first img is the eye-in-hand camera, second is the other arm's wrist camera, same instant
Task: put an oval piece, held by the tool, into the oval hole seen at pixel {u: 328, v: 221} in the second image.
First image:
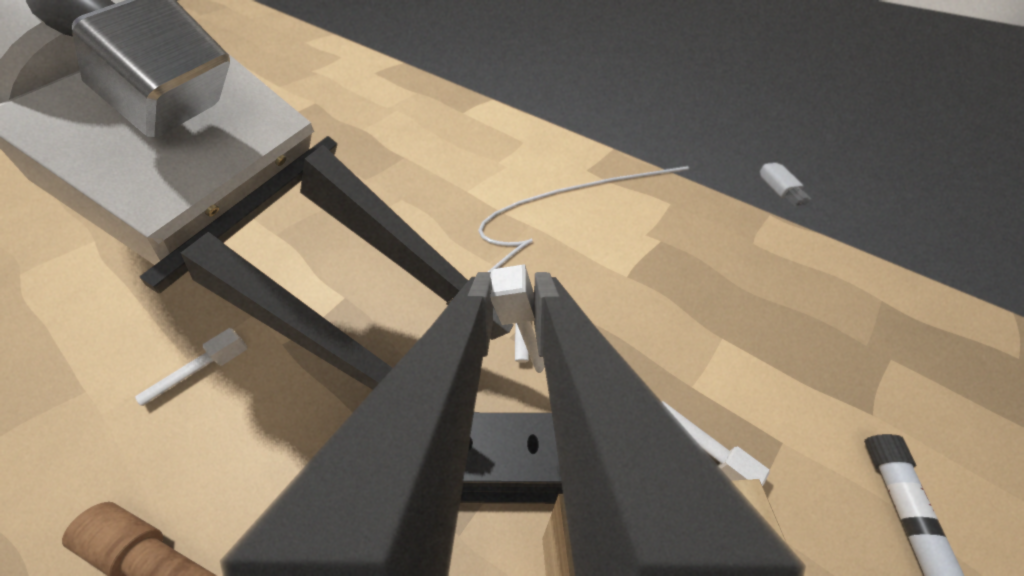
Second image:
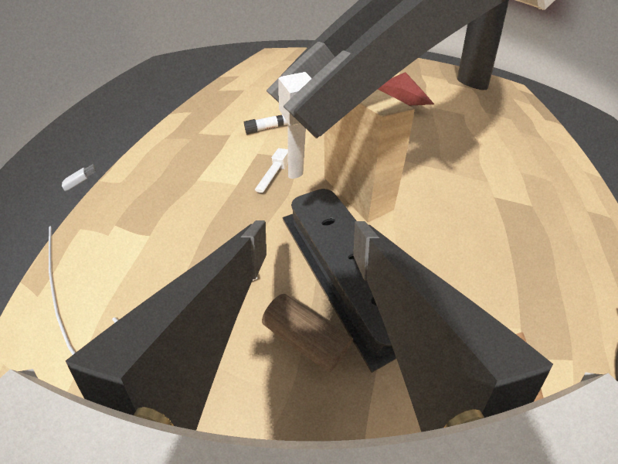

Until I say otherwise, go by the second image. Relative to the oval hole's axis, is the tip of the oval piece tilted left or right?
Left
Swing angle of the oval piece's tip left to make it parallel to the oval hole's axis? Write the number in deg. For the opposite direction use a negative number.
-5.0
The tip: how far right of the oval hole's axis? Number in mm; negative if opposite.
-18.6
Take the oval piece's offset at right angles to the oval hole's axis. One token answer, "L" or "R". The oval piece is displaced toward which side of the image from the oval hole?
L
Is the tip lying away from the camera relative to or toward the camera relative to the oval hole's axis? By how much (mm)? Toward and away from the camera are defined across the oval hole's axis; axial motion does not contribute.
Toward, 6.7 mm
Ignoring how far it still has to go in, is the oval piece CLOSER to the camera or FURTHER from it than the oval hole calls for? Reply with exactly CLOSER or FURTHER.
CLOSER
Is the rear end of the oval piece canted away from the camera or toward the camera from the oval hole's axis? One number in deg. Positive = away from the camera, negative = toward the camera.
-12.7
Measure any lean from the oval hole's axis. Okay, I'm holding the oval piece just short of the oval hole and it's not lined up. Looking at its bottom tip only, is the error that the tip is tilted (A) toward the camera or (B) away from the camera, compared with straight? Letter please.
B
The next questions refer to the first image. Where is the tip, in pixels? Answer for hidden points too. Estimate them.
(539, 364)
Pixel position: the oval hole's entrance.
(533, 444)
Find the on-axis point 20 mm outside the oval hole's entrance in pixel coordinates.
(534, 429)
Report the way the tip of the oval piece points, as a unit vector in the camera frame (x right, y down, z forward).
[0.23, 0.63, 0.74]
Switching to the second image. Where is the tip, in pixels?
(295, 175)
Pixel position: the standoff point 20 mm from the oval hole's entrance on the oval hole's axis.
(328, 199)
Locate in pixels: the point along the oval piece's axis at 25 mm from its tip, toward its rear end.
(296, 141)
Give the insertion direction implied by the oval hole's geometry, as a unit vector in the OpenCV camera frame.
[0.04, 0.65, 0.75]
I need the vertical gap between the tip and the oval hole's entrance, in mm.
45.1 mm
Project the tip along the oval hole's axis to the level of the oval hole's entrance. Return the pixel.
(300, 230)
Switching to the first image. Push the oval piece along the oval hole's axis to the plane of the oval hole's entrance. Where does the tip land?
(534, 406)
